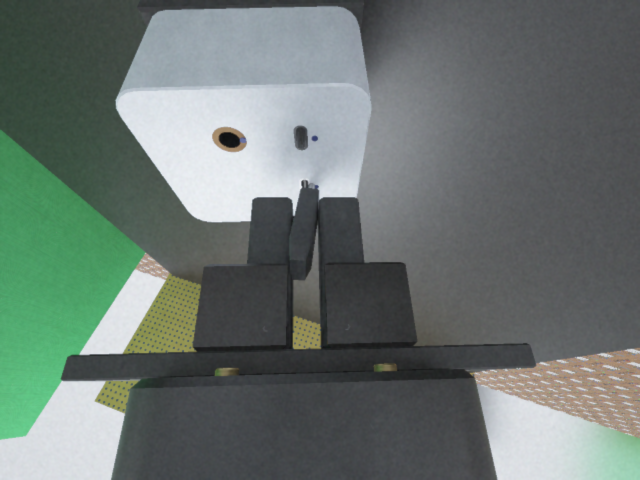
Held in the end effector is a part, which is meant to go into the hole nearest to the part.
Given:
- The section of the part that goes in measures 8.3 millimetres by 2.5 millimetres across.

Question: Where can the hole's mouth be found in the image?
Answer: [305, 186]
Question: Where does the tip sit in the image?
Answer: [311, 191]
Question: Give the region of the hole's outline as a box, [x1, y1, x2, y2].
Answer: [300, 179, 309, 193]
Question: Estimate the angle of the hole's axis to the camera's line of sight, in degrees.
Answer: 52 degrees
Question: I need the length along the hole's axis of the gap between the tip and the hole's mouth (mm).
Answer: 1 mm
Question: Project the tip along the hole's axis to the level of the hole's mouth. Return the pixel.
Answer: [311, 188]
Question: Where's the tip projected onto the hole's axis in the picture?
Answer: [305, 189]
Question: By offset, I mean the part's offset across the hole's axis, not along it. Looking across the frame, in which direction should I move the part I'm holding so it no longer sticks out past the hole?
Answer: To the left.
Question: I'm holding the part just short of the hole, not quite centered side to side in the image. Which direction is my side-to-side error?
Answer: Rightward.
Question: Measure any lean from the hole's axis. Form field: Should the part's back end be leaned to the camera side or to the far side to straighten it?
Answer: The back end should be leaned 18° to the far side.
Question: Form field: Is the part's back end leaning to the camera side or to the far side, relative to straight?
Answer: The back end leans 18° to the camera side.
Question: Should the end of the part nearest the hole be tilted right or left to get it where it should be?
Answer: left
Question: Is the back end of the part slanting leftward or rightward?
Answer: It slants leftward.
